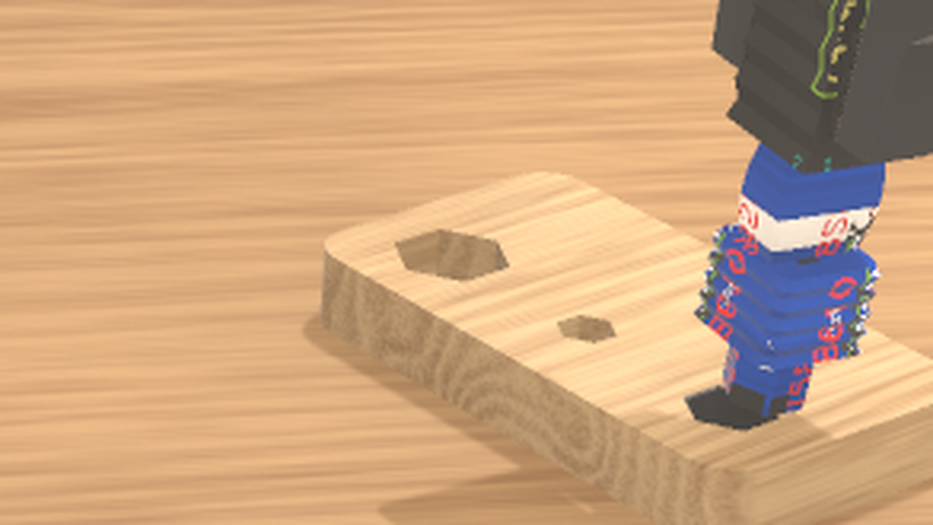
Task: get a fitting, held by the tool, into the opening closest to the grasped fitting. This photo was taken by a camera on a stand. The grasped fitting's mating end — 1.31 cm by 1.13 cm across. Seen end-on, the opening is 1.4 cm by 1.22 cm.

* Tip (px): (761, 395)
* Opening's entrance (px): (731, 408)
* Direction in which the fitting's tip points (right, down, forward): [-0.10, 0.89, 0.45]
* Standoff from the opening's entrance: 3.6 mm
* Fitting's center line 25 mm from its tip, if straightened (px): (777, 246)
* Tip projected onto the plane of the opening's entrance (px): (759, 416)
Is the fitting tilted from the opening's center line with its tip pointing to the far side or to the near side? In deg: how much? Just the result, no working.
2° to the far side
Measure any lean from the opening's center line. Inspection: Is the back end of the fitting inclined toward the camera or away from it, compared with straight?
The back end is inclined 2° toward the camera.
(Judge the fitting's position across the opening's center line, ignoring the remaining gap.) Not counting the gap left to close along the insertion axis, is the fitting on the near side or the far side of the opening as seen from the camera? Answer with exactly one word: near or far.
near
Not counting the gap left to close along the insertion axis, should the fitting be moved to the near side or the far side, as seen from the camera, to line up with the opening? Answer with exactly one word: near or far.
far
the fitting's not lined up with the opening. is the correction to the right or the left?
to the left
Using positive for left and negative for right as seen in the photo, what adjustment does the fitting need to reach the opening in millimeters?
+4.2 mm
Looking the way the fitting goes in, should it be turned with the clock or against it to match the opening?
Against it
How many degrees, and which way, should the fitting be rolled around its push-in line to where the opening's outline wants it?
8° counterclockwise.
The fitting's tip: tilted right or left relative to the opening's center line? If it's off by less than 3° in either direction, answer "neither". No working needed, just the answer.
Left
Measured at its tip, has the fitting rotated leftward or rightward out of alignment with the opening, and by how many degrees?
Leftward, 7°
